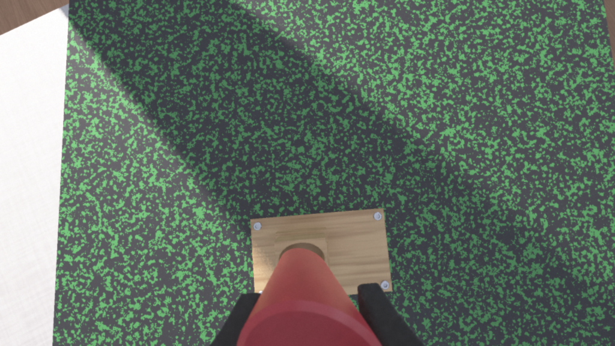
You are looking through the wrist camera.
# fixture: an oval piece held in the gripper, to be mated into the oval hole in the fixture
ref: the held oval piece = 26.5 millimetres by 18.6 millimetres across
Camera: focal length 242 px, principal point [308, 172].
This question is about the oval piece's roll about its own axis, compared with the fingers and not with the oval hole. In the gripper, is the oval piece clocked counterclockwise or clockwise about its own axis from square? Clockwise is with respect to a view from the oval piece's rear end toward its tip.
Clockwise

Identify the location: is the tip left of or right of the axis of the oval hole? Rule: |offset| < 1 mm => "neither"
Right

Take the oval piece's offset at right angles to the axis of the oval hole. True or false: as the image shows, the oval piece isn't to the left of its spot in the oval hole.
True

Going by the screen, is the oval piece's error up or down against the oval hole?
The error is up on the screen.

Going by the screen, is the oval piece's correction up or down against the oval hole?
The correction is down on the screen.

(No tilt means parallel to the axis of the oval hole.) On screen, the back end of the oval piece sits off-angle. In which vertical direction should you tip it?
Down

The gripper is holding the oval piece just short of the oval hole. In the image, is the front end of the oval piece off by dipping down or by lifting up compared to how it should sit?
down

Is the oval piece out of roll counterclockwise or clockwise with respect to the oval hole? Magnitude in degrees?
Clockwise, 30°

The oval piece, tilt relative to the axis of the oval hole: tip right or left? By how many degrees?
Left, 3°

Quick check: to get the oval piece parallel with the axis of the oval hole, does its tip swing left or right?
Right

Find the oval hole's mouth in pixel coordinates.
[301, 259]

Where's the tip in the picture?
[304, 268]

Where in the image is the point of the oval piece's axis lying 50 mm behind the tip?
[308, 298]

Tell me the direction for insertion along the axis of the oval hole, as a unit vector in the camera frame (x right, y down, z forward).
[0.01, 0.09, 1.00]

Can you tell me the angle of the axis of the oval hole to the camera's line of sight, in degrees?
15°

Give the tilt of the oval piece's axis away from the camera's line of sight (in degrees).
10°

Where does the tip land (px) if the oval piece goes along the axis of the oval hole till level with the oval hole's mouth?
[305, 255]

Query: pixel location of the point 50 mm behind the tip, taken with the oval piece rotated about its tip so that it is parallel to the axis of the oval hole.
[300, 319]

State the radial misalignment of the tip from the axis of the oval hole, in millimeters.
3.7 mm
